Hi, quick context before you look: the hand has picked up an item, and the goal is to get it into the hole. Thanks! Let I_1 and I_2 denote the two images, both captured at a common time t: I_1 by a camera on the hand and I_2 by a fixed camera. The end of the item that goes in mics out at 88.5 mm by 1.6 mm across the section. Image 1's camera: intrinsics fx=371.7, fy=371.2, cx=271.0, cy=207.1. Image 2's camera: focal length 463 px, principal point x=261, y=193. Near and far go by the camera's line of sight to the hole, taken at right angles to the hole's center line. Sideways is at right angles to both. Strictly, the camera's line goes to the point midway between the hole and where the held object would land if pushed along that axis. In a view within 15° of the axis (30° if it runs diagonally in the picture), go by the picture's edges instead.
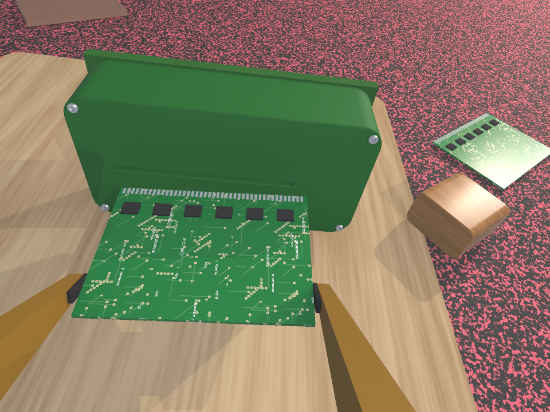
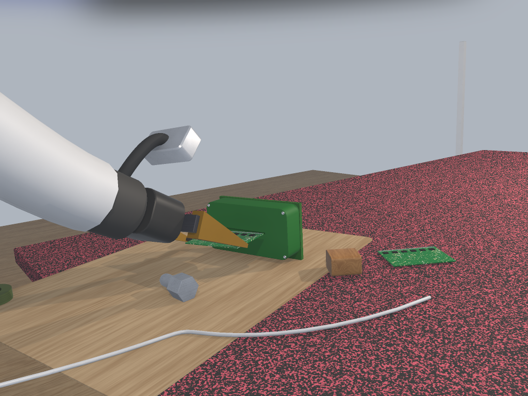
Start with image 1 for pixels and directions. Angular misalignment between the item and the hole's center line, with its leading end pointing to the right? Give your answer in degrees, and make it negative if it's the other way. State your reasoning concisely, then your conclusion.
Leading end at x=215, y=192
50 mm back along its center line: x=200, y=285
If it were straight, that would be at x=198, y=283
The difference has a component of 1.9 px to the right
At about 2.59 px/mm, that's 1.9 / 2.59 = 0.7 mm
Its rear end leans asin(0.7 / 50) = 1° that way, so its leading end points to the left
Answer: -1
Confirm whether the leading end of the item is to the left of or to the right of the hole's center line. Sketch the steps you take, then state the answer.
Leading end at x=215, y=192, hole at x=204, y=176
Gap along the axis ≈ 12.3 mm
Pushed straight in, it lands at x=218, y=175
Its miss has a component of 12.8 px to the right
Scale that way ≈ 2.01 px/mm
Offset = 12.8 / 2.01 = 6.4 mm
Answer: Right
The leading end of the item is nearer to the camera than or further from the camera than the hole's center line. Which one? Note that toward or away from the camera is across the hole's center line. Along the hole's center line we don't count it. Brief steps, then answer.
Image 1: leading end at x=215, y=192, hole at x=204, y=176
Image 2: leading end at x=238, y=231, hole at x=239, y=230
Let g be the gap along the axis, d the offset away from image 1's camera, and s the offset to the right in image 1
s ≈ 6.4 mm
In image 1 it looks 6.4 mm out along the axis: 0.69 g + 0.72 d - 0.02 s = 6.4
In image 2 it looks 1.3 mm across the axis (down is positive): 0.83 d + 0.55 s = 1.3
Solving: g = 12.3 mm, d = -2.7 mm
Answer: Nearer
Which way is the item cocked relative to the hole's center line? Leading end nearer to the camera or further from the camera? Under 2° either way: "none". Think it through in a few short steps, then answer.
If it were straight, the item would be seen about 46° from end-on
It's seen about 47° from end-on
Its rear end leans 47 - 46 = 1° further from the camera, so its leading end points nearer to the camera
Answer: none
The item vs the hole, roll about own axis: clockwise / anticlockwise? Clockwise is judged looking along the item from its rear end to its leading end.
Anticlockwise
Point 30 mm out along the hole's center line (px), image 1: x=195, y=221
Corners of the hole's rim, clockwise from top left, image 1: x=116, y=166, x=290, y=183, x=289, y=186, x=117, y=170
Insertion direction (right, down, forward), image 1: [0.02, -0.73, 0.68]
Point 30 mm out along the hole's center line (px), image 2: x=227, y=235
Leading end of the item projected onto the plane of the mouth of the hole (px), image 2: x=243, y=229
